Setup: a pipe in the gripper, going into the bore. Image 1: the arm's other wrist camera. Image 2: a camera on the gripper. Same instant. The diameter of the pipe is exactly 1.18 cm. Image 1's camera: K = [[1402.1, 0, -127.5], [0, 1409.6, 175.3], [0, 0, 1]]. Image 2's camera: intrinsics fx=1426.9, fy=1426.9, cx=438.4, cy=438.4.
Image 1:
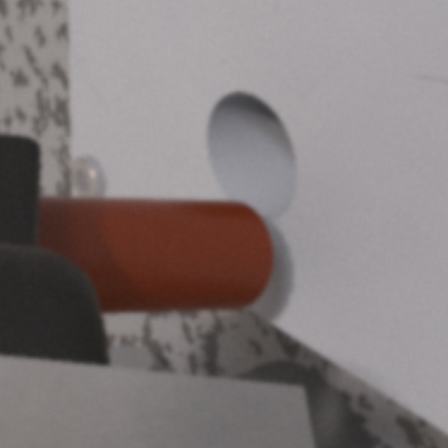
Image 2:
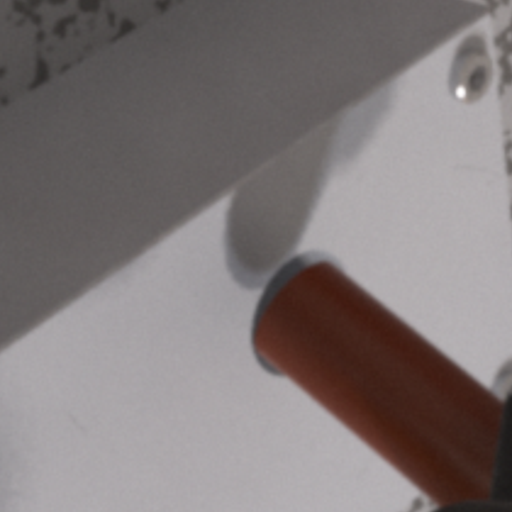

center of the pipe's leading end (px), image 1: (231, 255)
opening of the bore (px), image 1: (250, 156)
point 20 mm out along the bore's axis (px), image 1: (101, 204)
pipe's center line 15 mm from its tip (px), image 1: (125, 255)
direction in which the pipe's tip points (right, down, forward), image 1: [0.86, 0.03, 0.52]
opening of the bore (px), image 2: (301, 313)
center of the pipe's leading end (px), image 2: (297, 309)
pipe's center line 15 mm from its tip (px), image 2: (405, 399)
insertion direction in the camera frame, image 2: [-0.75, -0.40, 0.53]
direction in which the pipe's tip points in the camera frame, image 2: [-0.73, -0.61, 0.30]
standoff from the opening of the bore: 6.9 mm
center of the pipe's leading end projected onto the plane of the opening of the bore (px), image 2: (250, 285)
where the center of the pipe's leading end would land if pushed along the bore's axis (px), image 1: (281, 237)

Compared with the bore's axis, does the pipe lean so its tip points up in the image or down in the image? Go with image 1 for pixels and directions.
down

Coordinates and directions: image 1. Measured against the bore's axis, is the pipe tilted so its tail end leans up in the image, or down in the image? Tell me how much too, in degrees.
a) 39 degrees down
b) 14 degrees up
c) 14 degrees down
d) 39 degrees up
b

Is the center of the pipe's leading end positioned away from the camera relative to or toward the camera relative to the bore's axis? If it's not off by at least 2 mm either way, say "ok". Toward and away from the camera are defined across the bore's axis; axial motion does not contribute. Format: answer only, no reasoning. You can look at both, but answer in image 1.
ok

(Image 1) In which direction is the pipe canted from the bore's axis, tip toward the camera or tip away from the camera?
away

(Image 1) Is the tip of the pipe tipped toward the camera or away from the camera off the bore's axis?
away

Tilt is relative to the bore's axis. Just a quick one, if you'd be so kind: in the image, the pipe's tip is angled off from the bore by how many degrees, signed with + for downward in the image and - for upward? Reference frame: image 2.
-12°

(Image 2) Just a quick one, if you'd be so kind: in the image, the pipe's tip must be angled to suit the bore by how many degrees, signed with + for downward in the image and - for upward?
+12°
